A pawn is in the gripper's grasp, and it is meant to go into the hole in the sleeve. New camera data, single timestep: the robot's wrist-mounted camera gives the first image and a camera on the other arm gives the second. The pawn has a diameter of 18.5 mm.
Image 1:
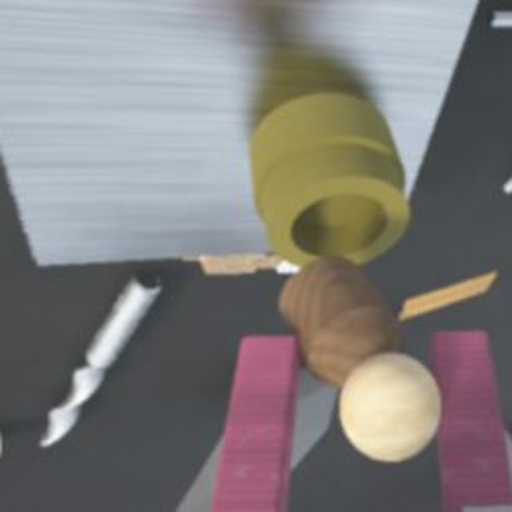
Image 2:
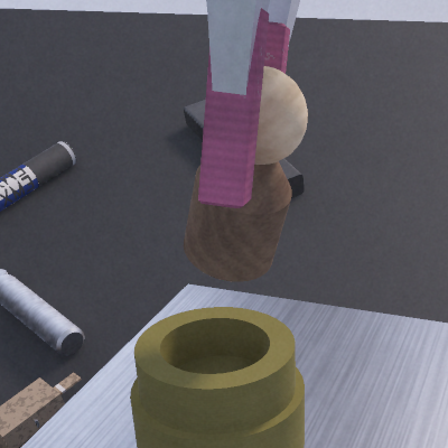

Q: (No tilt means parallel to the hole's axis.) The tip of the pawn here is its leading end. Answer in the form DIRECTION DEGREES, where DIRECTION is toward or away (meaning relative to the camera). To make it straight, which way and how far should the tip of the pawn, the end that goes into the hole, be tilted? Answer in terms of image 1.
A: toward 15
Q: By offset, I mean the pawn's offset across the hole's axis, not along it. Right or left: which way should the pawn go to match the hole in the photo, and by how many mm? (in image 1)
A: Right, 6.7 mm
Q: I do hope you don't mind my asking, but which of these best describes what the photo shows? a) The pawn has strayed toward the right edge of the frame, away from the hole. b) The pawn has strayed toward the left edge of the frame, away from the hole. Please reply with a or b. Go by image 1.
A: b
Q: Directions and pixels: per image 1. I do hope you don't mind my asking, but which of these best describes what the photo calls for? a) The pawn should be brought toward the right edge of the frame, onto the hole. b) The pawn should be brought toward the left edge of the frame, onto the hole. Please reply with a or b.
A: a
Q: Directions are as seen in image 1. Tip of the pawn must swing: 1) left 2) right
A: 2
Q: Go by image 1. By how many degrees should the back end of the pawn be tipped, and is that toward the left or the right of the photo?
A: 14°, toward the left.
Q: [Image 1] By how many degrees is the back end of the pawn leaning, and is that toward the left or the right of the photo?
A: 14°, toward the right.
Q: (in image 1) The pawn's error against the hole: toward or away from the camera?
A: Toward
